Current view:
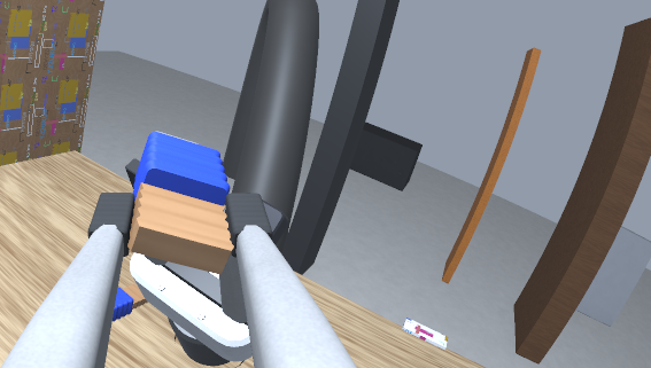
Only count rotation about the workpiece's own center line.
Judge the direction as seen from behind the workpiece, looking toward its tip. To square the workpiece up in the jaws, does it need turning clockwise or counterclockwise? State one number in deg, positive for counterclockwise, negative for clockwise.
18
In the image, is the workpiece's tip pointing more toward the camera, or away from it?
away
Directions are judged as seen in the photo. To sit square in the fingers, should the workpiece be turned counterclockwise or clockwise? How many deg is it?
counterclockwise, 18 degrees
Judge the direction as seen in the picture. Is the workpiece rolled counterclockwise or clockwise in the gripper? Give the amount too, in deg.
clockwise, 18 degrees
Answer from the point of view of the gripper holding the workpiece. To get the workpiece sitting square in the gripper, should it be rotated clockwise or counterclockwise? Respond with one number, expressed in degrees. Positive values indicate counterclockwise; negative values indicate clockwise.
18
